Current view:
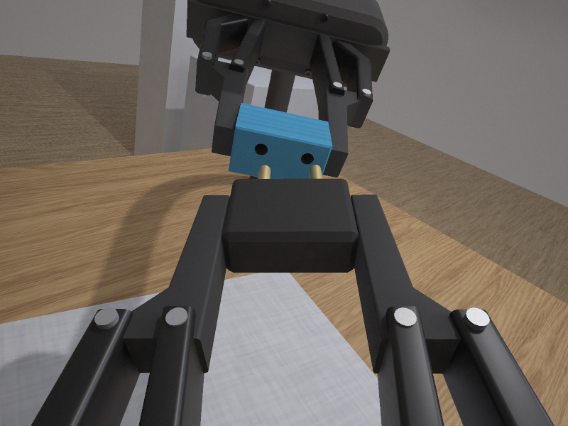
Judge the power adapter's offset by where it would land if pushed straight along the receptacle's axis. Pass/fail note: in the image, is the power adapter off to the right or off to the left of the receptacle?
Off to the right
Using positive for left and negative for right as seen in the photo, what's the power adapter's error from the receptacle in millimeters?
-2.2 mm
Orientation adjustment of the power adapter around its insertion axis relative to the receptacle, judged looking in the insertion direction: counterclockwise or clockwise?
clockwise
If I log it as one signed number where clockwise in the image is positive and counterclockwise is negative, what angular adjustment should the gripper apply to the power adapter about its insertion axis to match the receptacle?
13°
